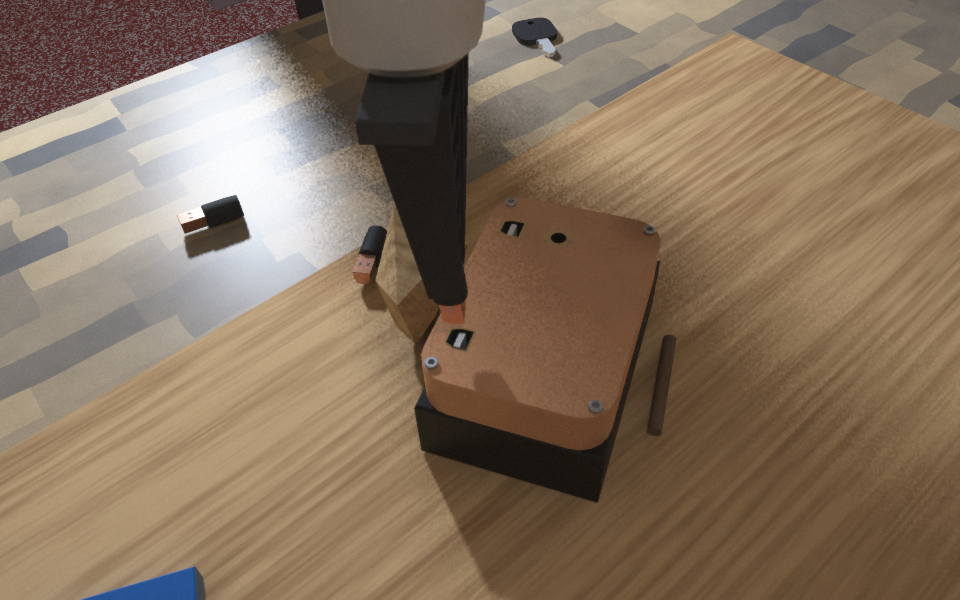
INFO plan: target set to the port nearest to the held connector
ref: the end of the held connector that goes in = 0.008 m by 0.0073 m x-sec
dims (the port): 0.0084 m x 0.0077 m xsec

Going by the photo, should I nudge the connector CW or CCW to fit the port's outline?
Nudge it 16° CW.

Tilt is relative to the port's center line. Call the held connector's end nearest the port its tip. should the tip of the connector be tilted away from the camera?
no

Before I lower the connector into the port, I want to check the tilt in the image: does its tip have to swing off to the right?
No

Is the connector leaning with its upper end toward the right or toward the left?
Its upper end is leaning toward the left.

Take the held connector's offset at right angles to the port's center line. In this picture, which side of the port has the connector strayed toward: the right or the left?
It has strayed toward the left.

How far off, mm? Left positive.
1.0 mm

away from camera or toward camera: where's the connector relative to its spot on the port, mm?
away from camera, 2.4 mm
